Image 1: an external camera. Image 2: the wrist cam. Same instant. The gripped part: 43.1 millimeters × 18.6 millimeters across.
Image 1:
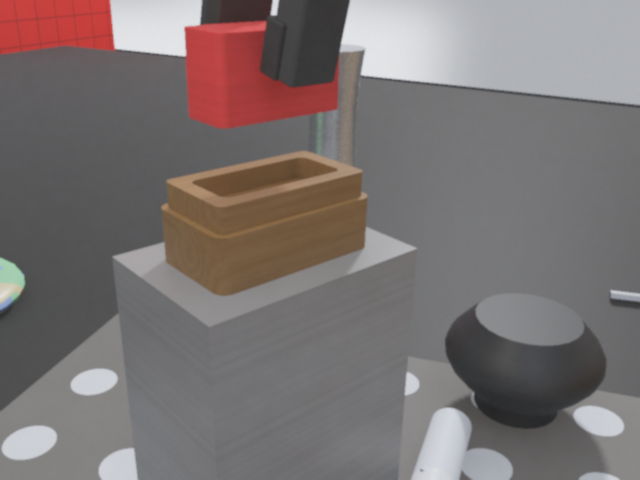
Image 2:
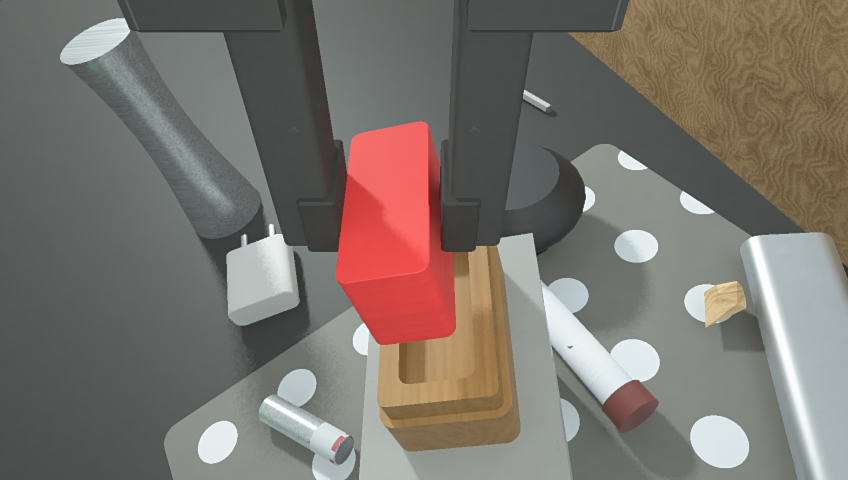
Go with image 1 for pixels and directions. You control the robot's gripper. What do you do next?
It's lined up and straight, so guide it straight in.
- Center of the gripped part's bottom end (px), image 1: [266, 112]
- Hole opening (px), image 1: [267, 175]
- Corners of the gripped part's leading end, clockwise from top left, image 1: [185, 116], [302, 98], [341, 109], [222, 129]
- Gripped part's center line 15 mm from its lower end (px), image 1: [265, 60]
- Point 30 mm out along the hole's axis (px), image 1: [266, 76]
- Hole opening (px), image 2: [435, 304]
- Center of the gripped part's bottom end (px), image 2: [415, 262]
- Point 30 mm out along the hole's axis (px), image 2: [404, 235]
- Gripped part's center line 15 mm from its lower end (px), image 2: [398, 223]
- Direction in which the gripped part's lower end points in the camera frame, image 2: [0.24, 0.61, 0.75]
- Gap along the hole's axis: 19 mm
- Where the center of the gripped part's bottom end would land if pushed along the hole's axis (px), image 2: [434, 305]
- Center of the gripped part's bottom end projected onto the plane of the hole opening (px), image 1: [266, 175]
